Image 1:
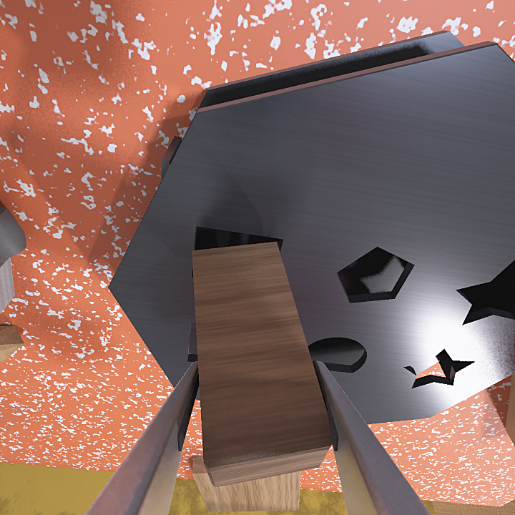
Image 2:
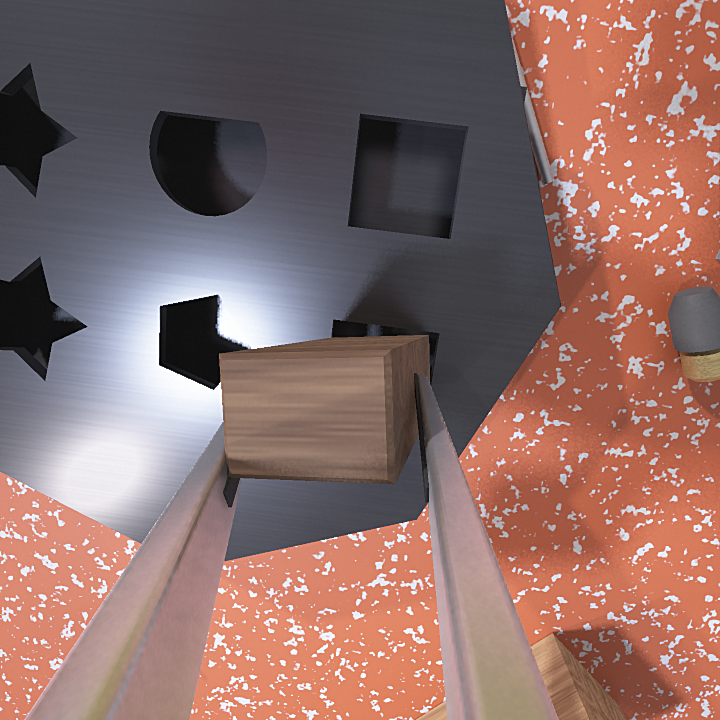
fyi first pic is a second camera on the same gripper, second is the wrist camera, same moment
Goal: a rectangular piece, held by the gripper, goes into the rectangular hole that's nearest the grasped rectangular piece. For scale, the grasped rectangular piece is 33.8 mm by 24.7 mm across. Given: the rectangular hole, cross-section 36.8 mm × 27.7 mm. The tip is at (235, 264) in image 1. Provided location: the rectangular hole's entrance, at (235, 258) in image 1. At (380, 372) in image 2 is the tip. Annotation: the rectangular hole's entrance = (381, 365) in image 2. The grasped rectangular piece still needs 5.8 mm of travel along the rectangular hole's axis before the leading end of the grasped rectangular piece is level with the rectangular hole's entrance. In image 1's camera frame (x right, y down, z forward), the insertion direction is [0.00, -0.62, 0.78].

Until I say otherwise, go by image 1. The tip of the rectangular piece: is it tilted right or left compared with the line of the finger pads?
Left
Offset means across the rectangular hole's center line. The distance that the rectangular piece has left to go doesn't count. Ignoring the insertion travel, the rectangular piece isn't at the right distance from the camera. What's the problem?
It's too close to the camera.
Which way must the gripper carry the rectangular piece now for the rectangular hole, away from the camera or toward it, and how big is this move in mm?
Away from the camera, 1.2 mm.
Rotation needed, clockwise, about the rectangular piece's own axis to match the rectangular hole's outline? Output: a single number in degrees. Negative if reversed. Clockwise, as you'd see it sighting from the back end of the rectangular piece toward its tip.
10.3
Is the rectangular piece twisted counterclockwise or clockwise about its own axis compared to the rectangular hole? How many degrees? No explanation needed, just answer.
10.3° counterclockwise
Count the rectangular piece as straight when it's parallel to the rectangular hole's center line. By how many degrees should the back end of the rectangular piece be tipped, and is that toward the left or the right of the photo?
10.3°, toward the left.
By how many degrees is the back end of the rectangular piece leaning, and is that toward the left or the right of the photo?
10.3°, toward the right.
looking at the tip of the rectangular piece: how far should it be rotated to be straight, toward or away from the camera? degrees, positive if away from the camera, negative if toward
+7.5°
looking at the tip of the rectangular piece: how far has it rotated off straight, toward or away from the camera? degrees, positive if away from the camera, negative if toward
-7.5°
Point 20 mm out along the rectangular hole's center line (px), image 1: (233, 289)
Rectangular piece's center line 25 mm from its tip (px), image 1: (243, 313)
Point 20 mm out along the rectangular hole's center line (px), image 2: (380, 380)
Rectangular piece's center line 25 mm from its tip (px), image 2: (363, 382)
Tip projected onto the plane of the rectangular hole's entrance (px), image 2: (380, 368)
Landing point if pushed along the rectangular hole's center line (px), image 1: (236, 256)
